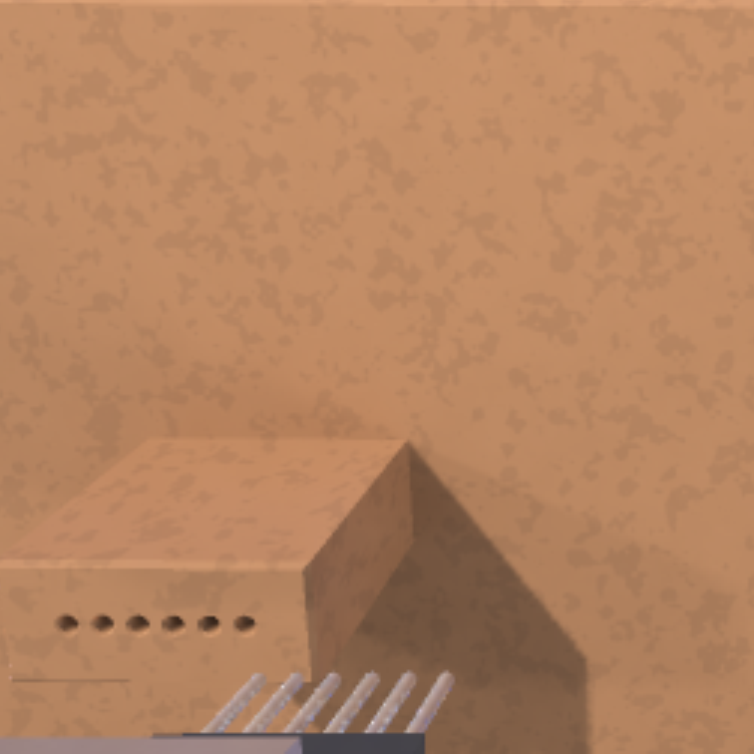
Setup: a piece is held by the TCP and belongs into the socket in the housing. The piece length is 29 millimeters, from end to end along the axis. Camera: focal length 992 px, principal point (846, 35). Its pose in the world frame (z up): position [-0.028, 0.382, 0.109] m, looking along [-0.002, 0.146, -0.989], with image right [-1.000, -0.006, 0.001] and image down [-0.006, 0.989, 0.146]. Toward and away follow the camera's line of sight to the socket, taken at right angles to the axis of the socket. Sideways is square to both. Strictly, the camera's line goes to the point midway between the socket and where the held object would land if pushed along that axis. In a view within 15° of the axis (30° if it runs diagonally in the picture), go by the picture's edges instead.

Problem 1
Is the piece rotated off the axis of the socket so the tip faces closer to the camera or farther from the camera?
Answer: Farther

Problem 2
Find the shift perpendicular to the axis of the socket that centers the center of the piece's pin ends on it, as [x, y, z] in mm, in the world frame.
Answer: [16.0, -0.7, 0.0]

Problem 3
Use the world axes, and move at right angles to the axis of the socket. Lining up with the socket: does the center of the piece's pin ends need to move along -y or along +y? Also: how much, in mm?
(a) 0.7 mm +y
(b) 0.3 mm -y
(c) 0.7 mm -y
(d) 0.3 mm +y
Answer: c

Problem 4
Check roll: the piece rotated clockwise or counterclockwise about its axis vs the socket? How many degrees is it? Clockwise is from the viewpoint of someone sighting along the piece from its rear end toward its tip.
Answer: 0 degrees

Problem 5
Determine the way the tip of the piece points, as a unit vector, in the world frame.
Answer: [0.00, 0.14, -0.99]

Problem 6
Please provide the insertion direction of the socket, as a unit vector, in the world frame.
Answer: [0.00, 0.00, -1.00]

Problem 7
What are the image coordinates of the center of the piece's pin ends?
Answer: (353, 679)

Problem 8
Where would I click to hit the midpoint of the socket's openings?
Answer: (155, 625)

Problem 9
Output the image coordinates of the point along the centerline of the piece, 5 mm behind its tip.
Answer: (313, 731)

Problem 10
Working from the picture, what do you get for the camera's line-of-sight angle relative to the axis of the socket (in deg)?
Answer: 48

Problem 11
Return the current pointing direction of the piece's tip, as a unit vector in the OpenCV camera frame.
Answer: [0.00, 0.00, 1.00]

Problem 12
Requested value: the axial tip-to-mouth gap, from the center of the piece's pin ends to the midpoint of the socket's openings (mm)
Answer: 4.0

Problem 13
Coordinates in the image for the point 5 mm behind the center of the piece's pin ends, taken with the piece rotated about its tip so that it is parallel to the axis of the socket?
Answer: (313, 742)

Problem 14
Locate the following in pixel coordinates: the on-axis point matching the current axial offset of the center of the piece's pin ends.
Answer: (115, 668)

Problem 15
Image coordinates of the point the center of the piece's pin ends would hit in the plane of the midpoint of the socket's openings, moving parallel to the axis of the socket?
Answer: (380, 636)

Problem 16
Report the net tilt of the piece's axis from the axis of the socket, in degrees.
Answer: 8
